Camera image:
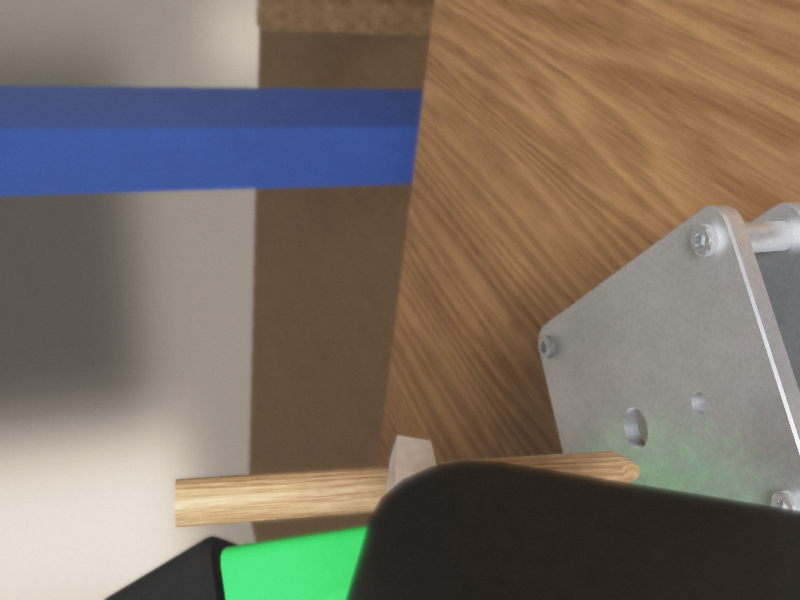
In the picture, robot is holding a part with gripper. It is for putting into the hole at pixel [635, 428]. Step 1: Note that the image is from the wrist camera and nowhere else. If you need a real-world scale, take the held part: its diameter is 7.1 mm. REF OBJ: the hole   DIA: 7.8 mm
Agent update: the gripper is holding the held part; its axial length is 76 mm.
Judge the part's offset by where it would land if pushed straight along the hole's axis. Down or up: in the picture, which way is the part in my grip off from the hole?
down

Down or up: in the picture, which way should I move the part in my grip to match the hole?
up

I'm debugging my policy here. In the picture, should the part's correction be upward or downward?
Upward

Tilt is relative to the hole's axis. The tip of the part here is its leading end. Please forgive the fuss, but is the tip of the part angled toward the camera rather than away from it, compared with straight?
Yes

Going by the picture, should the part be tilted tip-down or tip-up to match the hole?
tip-up

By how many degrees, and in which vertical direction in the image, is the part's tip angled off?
4° down

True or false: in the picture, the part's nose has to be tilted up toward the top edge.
True

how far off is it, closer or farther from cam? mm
closer, 12.7 mm

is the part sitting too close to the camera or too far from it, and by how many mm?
too close to the camera, 12.7 mm
